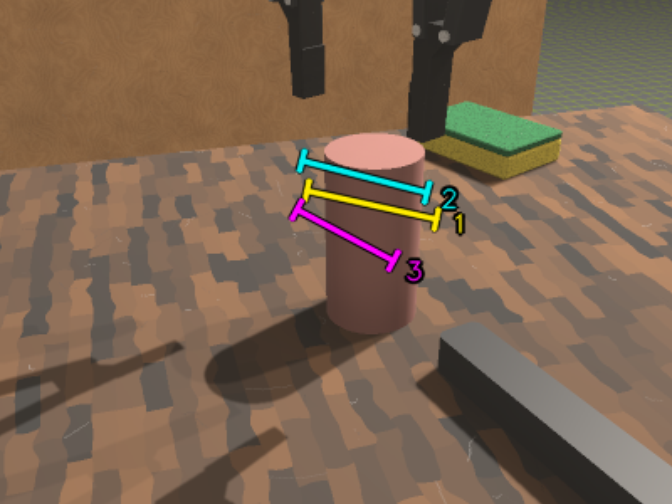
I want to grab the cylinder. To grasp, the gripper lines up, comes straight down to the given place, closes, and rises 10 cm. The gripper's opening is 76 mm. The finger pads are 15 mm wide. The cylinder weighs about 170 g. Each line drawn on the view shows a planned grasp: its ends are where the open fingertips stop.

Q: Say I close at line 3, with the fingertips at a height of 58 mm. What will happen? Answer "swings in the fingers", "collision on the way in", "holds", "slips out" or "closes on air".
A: slips out
